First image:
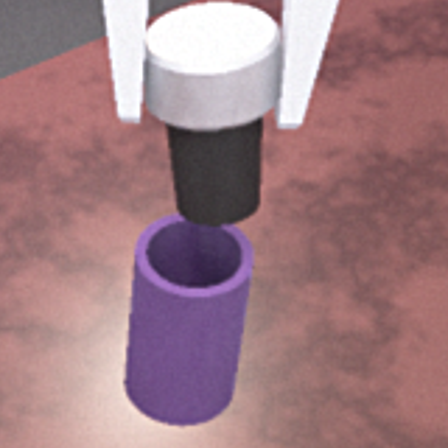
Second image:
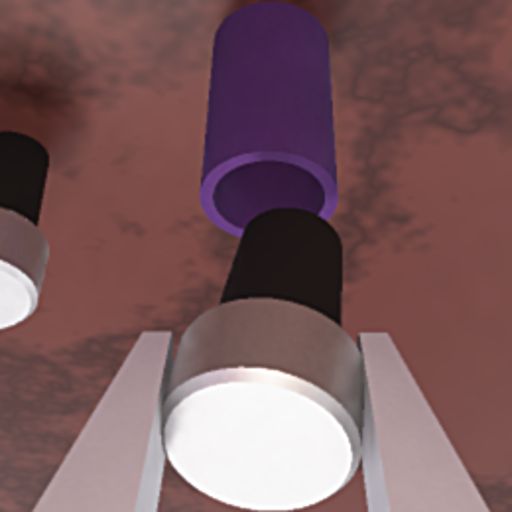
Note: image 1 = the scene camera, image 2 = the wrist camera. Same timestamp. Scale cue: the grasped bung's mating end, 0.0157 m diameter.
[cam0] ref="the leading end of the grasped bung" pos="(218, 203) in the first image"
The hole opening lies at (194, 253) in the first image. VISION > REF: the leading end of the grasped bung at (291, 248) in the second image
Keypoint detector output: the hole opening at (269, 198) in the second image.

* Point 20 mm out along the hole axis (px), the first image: (204, 167)
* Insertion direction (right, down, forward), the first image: [0.04, 0.64, 0.76]
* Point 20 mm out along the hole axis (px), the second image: (267, 319)
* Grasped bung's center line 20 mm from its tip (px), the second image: (271, 362)
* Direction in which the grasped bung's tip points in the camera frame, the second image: [0.11, -0.47, 0.88]
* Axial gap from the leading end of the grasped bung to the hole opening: 10.2 mm
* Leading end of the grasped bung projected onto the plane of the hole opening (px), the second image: (290, 190)
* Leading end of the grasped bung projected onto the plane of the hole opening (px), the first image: (212, 246)

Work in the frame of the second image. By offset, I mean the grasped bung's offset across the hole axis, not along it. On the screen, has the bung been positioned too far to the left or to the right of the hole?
It has been positioned too far to the right.

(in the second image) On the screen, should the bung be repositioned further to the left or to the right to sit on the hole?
It should be repositioned further to the left.

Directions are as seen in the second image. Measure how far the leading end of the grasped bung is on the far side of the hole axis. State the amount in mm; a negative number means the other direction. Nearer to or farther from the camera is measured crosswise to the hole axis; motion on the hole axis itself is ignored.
-1.9

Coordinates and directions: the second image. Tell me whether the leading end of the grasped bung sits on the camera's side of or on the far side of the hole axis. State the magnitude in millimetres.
1.9 mm to the camera's side

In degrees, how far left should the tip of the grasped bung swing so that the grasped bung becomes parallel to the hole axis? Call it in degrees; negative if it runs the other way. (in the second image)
7

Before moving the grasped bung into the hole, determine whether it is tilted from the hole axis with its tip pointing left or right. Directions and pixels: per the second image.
Right

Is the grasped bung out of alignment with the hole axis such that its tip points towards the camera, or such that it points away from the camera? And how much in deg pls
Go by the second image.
12° away

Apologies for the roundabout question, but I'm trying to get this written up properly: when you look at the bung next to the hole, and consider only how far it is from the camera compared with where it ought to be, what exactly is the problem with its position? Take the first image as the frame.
It's too far from the camera

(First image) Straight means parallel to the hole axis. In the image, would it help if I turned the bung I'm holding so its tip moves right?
No
